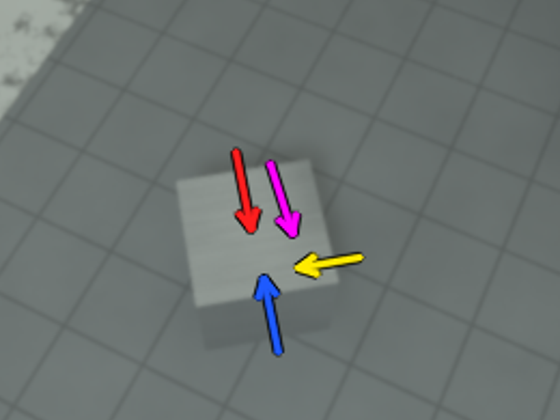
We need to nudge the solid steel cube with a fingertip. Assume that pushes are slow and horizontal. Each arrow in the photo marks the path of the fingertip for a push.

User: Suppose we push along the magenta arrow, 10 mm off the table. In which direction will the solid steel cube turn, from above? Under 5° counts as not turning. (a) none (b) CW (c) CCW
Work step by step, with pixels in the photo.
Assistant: The push goes from [270, 163] to [292, 233].
In the photo, it goes mostly down.
The center of mass is at [255, 258]. Projected to the push's height, it's at [256, 273].
The push's line passes right of the center of mass.
Pushing down, right of the center of mass, turns it clockwise.
Answer: b
